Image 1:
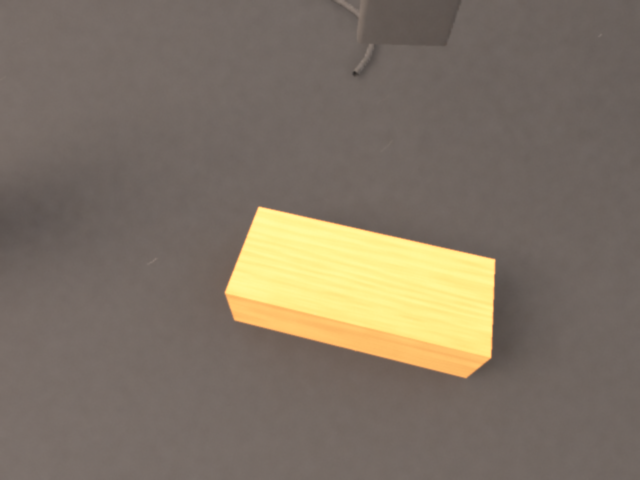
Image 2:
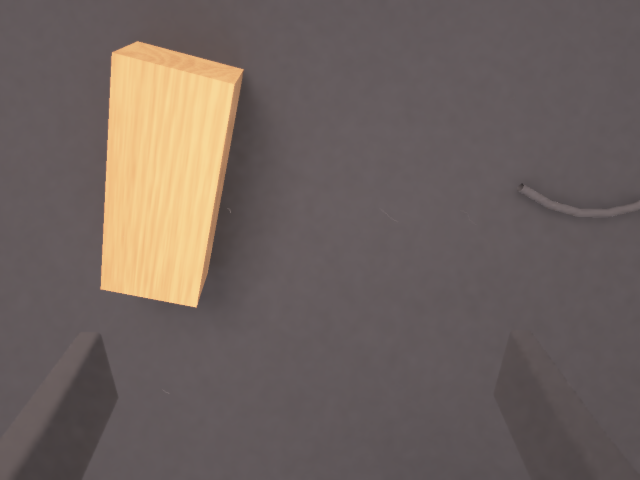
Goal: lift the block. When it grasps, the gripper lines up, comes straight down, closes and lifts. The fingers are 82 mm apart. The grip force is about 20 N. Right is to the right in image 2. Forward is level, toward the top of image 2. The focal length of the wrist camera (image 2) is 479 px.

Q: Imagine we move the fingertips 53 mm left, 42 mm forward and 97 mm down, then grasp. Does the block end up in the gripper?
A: Yes

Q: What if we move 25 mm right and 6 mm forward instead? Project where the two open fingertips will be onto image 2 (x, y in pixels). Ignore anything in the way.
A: (226, 342) and (625, 340)

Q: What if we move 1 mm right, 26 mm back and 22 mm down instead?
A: (164, 380) and (459, 377)

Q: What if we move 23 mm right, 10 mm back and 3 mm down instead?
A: (229, 390) and (589, 387)

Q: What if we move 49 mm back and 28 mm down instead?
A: (177, 417) and (440, 414)
